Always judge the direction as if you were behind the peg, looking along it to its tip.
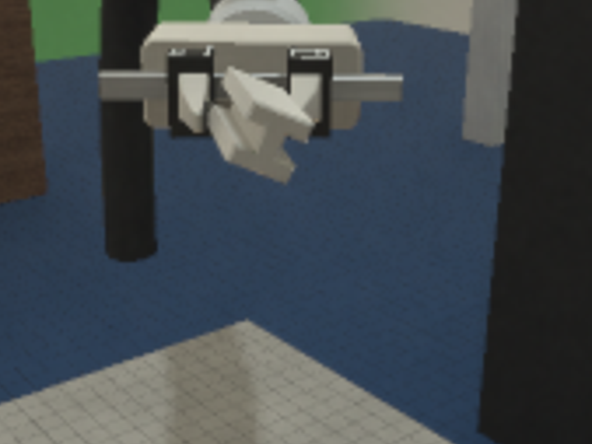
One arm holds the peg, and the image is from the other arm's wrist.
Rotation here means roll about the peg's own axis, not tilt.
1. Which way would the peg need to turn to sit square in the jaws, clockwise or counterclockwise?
Clockwise

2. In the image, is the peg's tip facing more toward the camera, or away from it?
Toward
